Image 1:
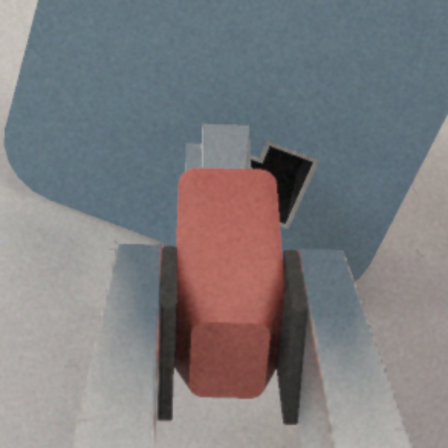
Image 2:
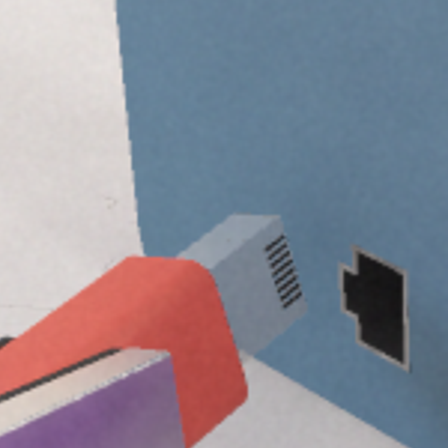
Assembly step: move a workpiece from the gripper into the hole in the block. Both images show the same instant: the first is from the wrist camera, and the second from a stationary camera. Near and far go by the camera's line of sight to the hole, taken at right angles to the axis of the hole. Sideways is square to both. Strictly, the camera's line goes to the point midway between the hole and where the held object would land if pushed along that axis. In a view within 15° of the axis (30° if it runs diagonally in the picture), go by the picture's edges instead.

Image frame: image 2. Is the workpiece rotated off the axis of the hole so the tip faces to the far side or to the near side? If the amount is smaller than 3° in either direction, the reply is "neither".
Far side

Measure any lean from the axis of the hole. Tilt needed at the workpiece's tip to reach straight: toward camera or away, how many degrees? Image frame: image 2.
Toward, 8°

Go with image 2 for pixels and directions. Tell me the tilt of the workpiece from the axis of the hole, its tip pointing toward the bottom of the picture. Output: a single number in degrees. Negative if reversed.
-7

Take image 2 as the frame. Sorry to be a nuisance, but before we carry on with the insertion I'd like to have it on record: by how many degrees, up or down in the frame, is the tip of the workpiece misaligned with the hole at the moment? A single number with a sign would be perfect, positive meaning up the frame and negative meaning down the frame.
+7°

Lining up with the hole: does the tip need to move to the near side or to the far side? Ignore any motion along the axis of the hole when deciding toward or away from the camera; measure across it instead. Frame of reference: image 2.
Near side

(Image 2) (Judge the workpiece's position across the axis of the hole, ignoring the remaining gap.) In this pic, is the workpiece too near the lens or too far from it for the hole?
Too far

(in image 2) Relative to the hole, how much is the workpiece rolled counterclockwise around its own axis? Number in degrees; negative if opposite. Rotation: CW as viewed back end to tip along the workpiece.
16
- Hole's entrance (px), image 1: x=277, y=185
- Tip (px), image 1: x=223, y=157
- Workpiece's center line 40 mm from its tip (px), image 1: x=228, y=341
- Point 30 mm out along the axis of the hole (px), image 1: x=249, y=301
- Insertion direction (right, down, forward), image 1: [0.20, -0.60, 0.78]
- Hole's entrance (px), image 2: x=381, y=307
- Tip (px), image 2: x=272, y=260
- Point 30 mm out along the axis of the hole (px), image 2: x=175, y=431
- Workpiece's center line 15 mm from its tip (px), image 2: x=187, y=327
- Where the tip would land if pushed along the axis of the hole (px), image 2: x=318, y=234
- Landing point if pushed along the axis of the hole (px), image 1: x=231, y=134

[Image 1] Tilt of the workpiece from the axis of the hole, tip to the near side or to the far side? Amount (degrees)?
Near side, 1°
